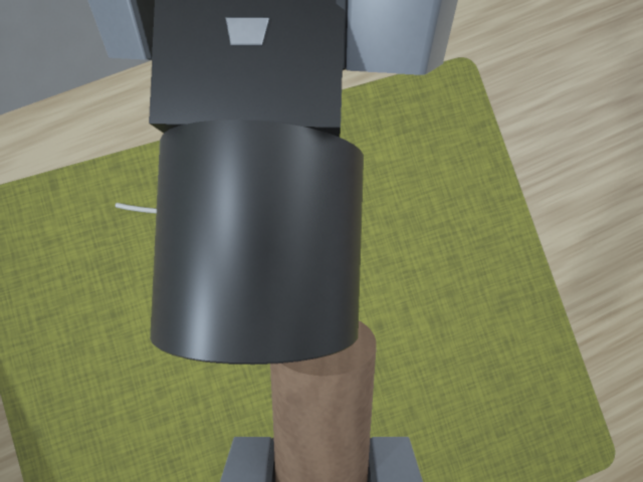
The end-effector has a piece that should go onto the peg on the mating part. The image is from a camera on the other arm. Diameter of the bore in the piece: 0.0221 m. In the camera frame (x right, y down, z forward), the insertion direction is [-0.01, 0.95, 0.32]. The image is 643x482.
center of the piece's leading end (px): (259, 332)
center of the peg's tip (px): (322, 338)
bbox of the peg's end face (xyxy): [269, 311, 376, 375]
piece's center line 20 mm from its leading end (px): (265, 185)
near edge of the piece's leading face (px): (248, 365)
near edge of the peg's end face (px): (328, 375)
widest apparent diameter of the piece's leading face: 207 px
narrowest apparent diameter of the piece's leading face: 52 px
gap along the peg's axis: 12.3 mm
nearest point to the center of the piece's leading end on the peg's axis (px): (323, 280)
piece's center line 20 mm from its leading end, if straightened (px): (251, 184)
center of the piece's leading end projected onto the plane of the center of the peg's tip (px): (264, 404)
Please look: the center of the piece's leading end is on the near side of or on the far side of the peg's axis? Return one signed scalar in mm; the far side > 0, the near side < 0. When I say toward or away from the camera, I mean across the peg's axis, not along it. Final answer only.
-15.5
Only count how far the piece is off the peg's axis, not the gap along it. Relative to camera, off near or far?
Near
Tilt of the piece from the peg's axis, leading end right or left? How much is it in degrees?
3° left
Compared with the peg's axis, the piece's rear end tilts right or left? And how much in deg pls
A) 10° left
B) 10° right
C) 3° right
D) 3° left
C
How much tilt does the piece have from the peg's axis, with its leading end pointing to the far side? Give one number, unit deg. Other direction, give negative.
-20
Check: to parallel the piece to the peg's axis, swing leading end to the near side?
no
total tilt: 20°
